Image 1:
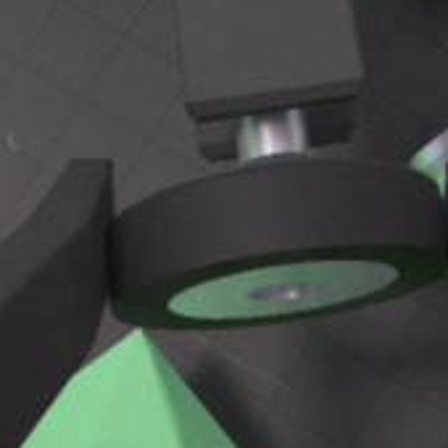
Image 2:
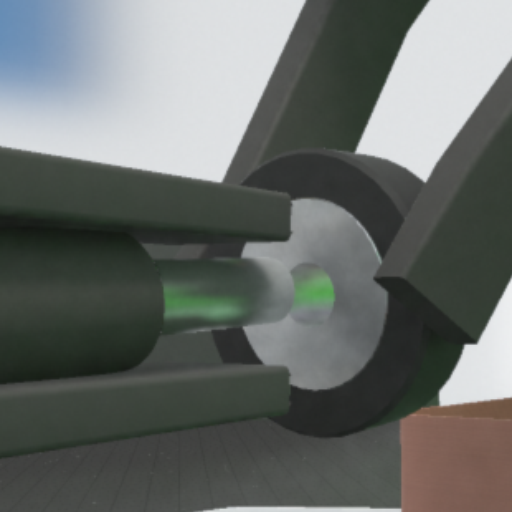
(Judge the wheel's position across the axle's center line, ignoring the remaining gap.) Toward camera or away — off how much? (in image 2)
1 mm toward the camera.

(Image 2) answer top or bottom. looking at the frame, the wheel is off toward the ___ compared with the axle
bottom

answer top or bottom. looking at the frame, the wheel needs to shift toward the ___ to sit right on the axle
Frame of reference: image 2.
top

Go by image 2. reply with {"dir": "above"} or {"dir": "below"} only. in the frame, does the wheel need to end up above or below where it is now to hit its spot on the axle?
{"dir": "above"}
